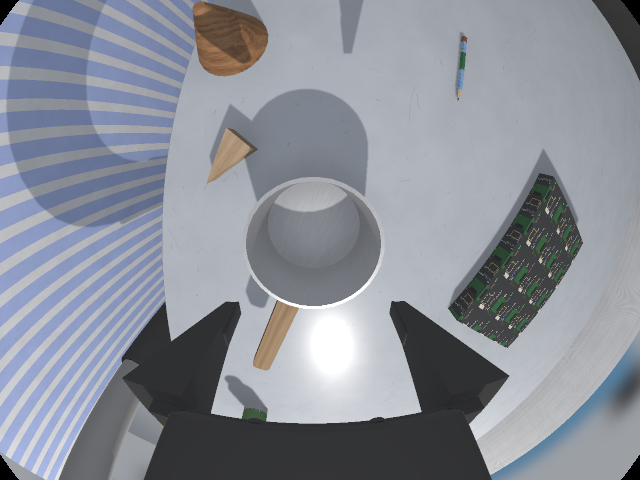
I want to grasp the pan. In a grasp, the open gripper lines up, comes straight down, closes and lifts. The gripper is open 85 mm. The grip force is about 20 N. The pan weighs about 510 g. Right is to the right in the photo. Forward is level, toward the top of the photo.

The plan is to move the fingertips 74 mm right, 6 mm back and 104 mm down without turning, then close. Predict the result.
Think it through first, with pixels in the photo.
Open fingertips: (348, 245) and (429, 245)
Their height above the table: 44 mm
Way in: clear.
The fingers overlap it by 24 mm from their tips.
Width at the pads: 5 mm
Once gripped, the pads press on it about 5° from head-on.
Weight: about 510 g
Center of mass: (310, 241), 61 mm horizontally from the middle of where it's gripped
The pads can hold that.
Answer: It's held firmly, and lifts cleanly.

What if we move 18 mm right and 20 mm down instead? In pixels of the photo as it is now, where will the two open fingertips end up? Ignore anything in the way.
(276, 289) and (408, 286)

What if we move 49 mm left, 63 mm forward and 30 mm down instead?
(172, 191) and (302, 184)

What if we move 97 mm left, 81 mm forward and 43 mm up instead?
(36, 197) and (138, 171)

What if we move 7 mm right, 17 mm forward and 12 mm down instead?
(253, 271) and (400, 270)
